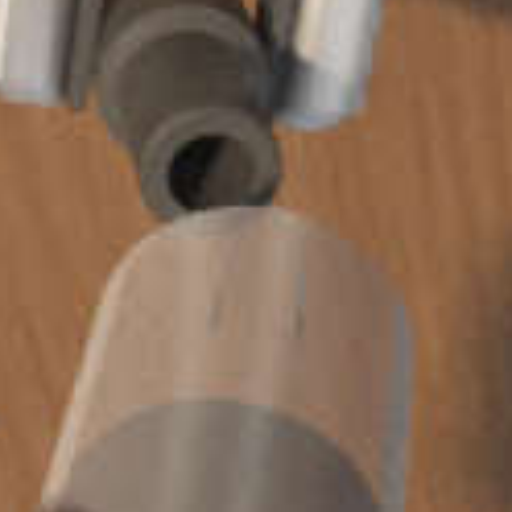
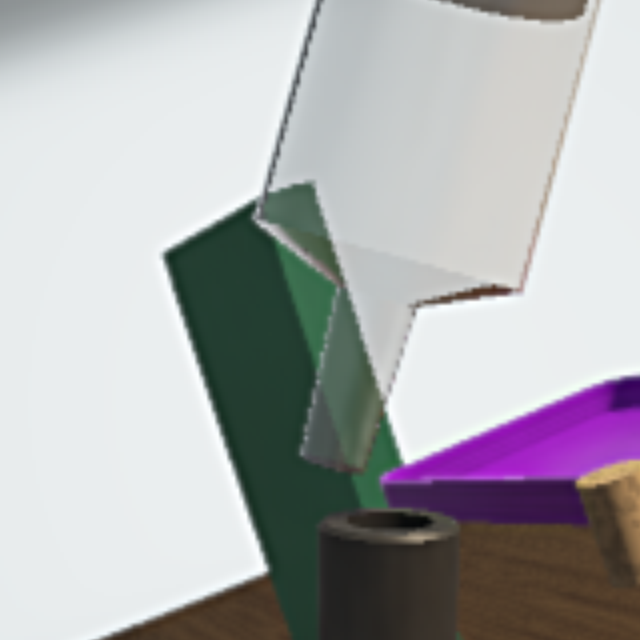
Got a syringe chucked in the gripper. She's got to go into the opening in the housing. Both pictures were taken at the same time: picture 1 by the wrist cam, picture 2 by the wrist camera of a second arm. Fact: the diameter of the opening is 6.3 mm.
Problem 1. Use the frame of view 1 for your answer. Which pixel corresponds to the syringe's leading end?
(272, 235)
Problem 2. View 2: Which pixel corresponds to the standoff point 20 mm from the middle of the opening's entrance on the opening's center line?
(395, 236)
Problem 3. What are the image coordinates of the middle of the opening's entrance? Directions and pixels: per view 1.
(211, 174)
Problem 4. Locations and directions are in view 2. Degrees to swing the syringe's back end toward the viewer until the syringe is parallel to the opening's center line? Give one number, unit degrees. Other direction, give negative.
1
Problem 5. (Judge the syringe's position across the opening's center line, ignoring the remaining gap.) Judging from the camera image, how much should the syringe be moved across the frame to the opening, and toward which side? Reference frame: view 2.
4.1 mm toward the right
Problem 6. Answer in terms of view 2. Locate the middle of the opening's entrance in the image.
(389, 520)
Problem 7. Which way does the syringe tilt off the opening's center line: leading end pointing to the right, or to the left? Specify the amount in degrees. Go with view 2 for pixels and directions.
14° left
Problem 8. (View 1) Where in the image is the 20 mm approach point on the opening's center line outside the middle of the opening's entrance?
(257, 319)
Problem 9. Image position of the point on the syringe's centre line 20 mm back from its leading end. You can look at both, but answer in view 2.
(405, 195)
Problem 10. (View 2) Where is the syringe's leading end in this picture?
(332, 464)
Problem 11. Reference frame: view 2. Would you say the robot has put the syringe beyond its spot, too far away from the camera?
Yes
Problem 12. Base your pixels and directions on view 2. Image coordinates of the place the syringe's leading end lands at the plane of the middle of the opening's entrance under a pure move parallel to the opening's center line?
(331, 512)
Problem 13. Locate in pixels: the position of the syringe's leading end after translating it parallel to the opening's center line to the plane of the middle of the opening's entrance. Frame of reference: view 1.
(264, 212)
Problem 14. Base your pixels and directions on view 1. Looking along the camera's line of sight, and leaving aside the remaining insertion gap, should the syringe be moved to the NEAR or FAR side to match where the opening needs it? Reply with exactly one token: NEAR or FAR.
NEAR
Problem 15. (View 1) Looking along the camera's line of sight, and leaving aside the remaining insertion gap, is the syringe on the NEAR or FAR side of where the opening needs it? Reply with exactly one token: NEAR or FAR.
FAR
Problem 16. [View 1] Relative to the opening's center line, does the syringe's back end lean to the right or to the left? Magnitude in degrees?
13° left
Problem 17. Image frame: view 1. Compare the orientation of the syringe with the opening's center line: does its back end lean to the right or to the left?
Left
